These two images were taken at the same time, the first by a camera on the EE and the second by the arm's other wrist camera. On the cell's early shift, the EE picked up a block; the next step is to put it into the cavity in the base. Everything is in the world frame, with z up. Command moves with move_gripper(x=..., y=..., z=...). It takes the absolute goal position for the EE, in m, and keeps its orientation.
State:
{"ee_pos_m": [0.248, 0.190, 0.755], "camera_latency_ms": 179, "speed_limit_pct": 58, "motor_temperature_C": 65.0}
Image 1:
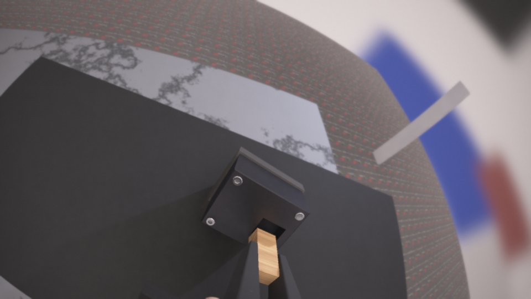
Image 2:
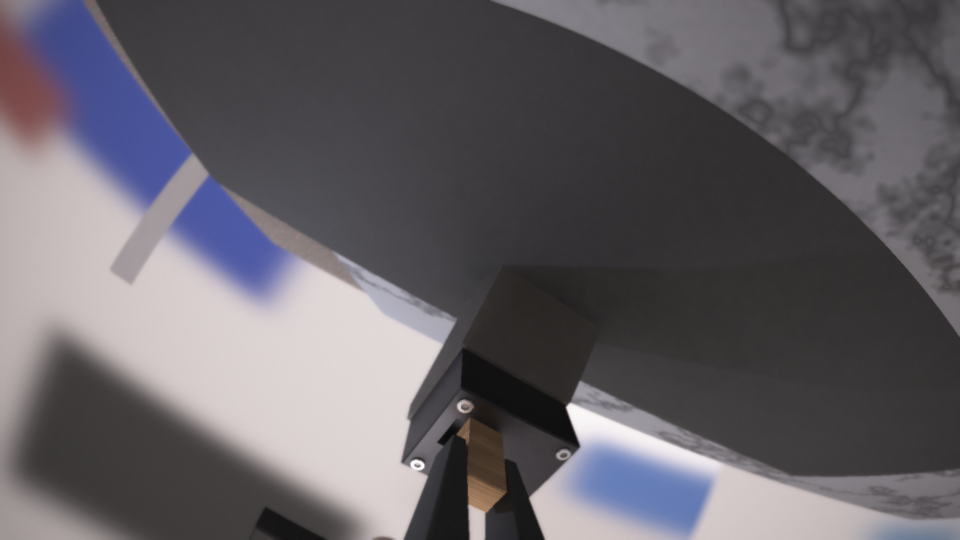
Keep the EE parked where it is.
move_gripper(x=0.248, y=0.190, z=0.755)
